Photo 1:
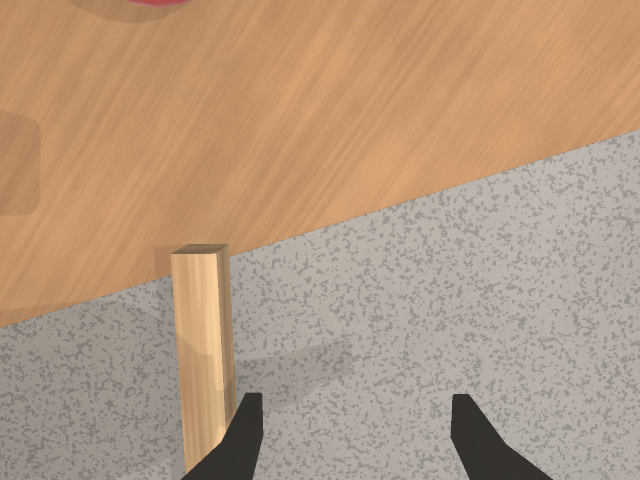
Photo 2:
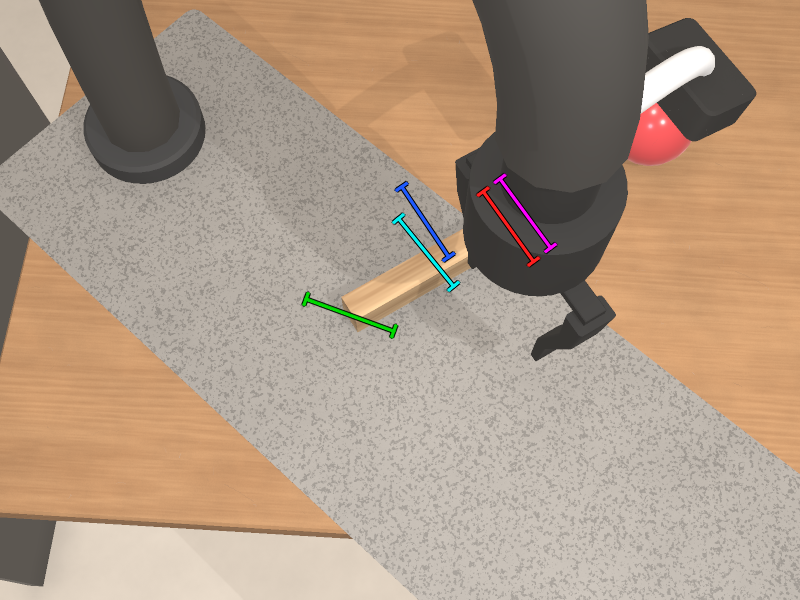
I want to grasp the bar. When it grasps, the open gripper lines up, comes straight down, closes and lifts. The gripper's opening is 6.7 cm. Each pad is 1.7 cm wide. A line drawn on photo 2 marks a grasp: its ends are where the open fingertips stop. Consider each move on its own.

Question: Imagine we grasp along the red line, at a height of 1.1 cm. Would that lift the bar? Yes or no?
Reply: Yes

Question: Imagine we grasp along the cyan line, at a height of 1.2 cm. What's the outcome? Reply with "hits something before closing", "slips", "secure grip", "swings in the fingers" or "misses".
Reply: secure grip

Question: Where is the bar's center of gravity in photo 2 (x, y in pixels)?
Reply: [430, 269]
